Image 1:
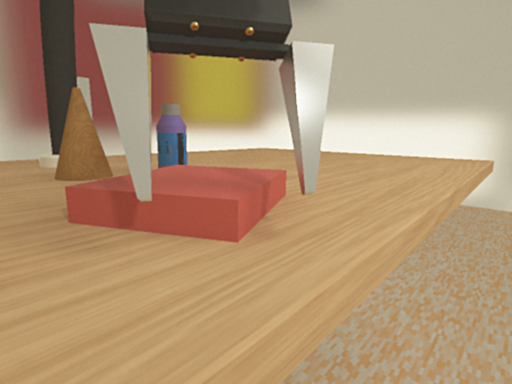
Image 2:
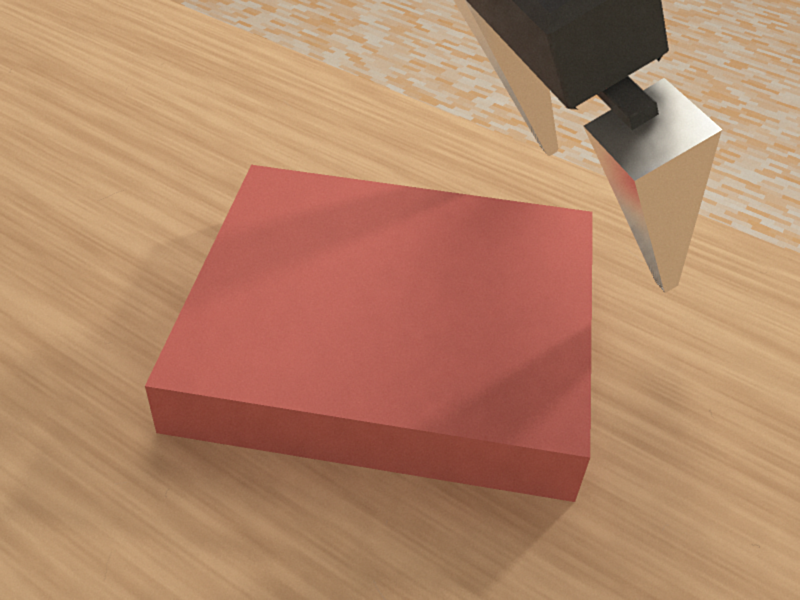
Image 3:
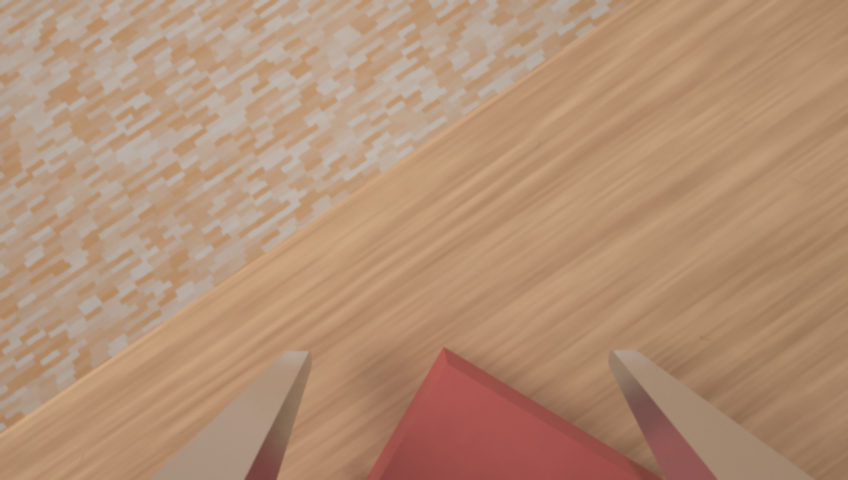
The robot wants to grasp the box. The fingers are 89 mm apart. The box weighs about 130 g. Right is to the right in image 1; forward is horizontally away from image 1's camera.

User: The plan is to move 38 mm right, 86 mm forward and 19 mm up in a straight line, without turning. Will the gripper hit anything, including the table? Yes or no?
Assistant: No
